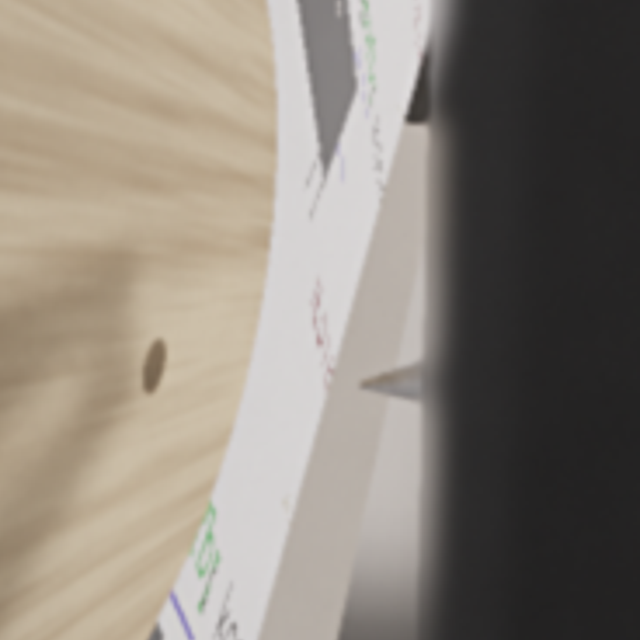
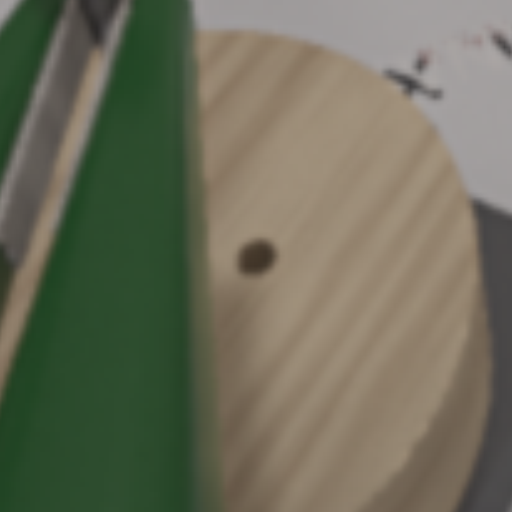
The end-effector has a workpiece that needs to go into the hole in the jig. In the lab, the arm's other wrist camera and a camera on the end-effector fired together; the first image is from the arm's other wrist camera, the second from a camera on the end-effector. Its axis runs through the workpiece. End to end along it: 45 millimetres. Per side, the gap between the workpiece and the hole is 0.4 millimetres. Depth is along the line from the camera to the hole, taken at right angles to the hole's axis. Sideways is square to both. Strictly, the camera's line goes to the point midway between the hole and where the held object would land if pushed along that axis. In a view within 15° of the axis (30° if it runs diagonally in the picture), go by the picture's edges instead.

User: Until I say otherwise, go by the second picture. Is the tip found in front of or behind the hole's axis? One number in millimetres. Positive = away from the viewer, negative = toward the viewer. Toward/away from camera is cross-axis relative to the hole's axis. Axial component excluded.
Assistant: -3.6

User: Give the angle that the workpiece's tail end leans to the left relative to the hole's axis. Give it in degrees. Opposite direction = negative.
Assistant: 1

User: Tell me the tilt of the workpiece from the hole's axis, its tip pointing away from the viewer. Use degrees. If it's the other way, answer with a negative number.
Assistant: -7

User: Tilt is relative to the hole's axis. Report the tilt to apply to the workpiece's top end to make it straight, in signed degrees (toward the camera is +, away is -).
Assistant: +7°

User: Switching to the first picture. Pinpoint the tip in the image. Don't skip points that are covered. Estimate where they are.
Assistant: (360, 385)

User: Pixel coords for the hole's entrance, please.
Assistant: (154, 366)

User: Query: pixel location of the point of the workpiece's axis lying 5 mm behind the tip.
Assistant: (417, 381)

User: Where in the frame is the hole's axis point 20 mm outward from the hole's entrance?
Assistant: (363, 380)

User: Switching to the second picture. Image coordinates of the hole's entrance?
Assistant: (256, 257)

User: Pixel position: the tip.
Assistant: (185, 201)

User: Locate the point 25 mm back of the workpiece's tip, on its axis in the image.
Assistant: (119, 38)

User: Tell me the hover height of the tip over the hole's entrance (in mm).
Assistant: 21.0 mm

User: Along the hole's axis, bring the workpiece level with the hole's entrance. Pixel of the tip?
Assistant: (222, 299)

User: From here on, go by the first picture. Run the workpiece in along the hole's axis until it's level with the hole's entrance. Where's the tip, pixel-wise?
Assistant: (124, 369)
